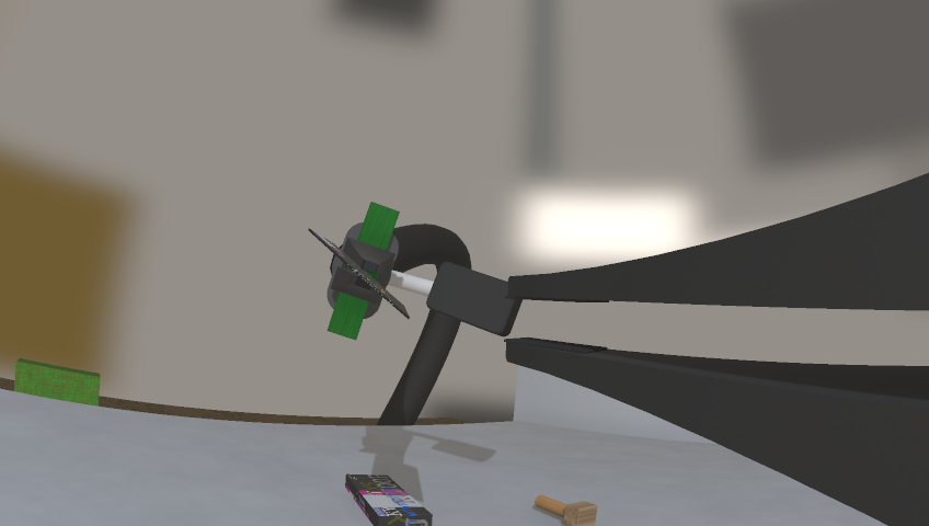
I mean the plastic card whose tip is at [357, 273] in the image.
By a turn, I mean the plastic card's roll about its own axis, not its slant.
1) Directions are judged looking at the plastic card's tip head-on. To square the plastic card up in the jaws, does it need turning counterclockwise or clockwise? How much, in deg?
Counterclockwise, 22°

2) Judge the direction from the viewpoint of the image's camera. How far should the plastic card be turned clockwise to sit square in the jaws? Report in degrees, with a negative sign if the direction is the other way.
-22

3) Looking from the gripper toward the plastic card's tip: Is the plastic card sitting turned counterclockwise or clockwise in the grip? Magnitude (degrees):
Counterclockwise, 22°

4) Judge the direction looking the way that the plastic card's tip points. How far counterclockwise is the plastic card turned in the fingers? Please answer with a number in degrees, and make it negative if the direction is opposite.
22
